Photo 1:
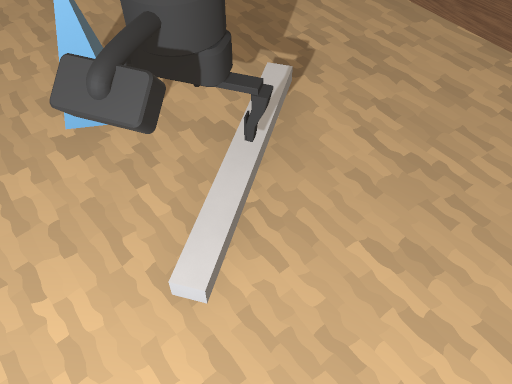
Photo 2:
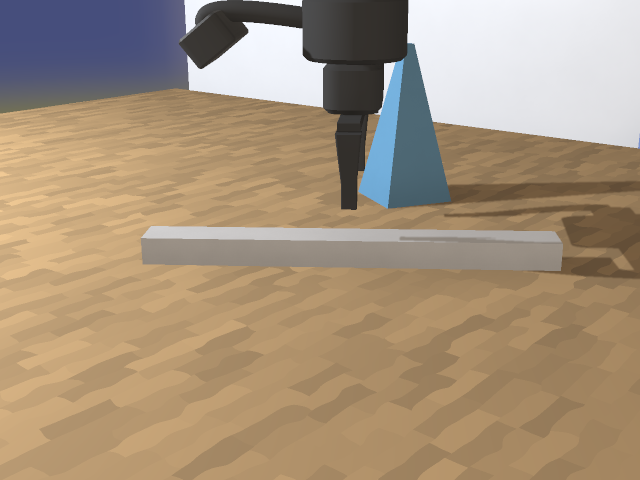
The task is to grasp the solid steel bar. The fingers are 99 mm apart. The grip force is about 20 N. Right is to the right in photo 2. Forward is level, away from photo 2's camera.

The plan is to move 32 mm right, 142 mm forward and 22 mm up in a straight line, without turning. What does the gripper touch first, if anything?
The pyramid
